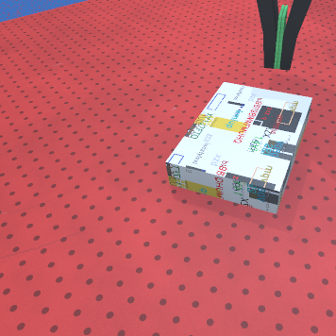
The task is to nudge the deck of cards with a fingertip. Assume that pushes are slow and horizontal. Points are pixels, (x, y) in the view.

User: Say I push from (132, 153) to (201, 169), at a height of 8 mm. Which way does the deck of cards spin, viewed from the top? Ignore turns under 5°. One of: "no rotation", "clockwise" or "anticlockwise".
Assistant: anticlockwise
